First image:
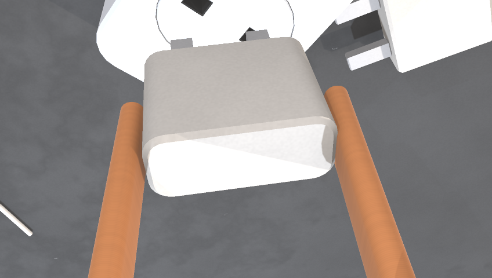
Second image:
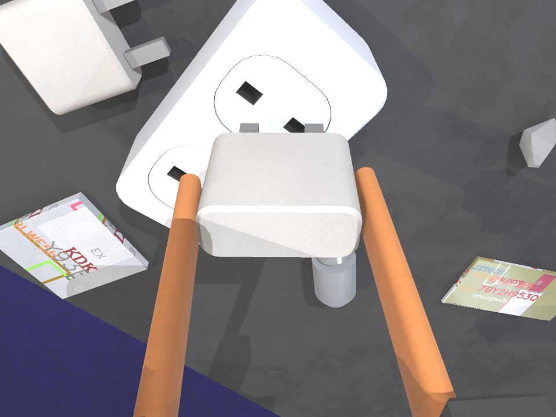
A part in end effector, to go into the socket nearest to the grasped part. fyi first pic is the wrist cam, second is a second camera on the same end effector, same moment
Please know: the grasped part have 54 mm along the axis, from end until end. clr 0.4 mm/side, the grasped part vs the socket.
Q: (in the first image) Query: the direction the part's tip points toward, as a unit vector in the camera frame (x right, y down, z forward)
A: [-0.13, -0.64, 0.76]
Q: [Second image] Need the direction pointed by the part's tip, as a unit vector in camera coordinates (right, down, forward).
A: [0.01, -0.65, 0.76]
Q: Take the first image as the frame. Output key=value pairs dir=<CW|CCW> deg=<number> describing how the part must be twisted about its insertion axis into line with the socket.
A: dir=CW deg=41
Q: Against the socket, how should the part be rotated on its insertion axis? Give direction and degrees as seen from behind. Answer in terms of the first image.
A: Clockwise 41°
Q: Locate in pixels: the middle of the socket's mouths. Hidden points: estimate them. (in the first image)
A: (226, 21)
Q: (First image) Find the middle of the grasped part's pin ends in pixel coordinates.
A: (219, 39)
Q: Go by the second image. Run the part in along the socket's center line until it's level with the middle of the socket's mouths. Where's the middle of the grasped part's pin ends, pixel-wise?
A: (280, 111)
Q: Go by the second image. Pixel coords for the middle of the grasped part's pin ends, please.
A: (281, 127)
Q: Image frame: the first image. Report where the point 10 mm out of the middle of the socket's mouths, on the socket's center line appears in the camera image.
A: (228, 37)
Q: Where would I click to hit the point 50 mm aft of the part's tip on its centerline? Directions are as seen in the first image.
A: (240, 150)
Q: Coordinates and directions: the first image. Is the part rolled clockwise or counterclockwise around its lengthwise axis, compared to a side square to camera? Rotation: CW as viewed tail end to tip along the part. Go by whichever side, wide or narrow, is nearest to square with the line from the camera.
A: clockwise
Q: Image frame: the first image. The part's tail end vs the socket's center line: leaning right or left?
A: right
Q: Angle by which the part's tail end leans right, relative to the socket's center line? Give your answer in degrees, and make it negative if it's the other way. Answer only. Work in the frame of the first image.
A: 2
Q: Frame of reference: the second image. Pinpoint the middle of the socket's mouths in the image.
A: (273, 111)
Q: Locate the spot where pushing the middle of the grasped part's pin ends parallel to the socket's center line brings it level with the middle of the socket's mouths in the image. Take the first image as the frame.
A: (217, 21)
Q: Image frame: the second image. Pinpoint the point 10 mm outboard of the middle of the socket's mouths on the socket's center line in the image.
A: (273, 125)
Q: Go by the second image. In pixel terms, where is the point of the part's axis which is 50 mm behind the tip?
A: (279, 226)
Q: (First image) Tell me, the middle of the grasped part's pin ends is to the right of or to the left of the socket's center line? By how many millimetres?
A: left, 2.7 mm
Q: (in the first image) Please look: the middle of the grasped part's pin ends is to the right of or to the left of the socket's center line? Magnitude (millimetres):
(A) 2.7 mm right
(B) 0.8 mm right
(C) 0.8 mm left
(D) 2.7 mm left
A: D
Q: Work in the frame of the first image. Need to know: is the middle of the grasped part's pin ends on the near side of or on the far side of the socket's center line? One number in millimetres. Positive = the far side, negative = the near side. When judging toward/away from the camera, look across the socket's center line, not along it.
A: -0.4
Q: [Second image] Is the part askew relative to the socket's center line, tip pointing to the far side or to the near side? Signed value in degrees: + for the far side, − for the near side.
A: 0
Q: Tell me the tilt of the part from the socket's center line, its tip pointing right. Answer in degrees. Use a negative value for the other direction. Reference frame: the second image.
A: 2
